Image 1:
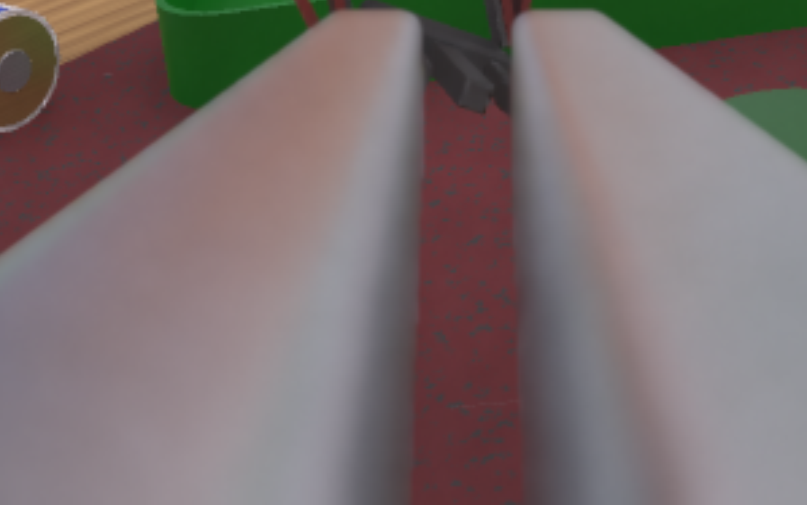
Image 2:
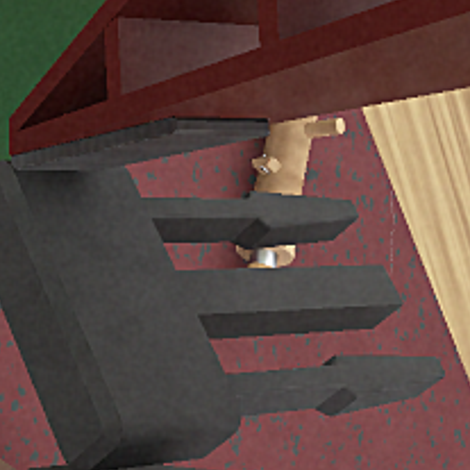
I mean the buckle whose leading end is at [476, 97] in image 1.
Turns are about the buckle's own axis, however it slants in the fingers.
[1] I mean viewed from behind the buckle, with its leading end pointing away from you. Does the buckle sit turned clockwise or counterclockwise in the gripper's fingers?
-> Counterclockwise
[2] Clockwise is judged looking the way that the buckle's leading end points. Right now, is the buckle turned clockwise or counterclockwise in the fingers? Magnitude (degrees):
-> 30 degrees counterclockwise
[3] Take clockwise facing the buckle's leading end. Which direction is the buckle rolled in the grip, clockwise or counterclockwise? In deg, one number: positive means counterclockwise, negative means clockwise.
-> -30
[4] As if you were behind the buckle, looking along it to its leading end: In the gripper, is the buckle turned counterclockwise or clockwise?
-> Counterclockwise
